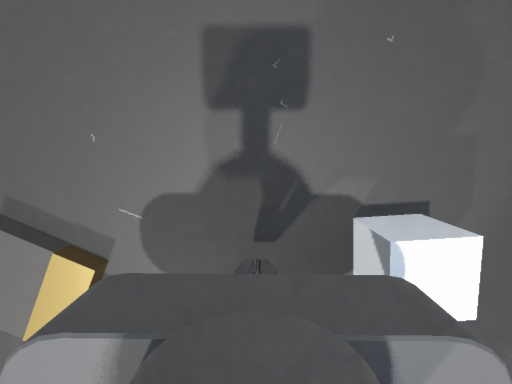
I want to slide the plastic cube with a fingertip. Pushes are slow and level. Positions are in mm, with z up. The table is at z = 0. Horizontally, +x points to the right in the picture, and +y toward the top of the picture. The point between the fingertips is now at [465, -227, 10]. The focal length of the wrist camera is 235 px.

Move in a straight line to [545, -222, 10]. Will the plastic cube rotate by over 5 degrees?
No.
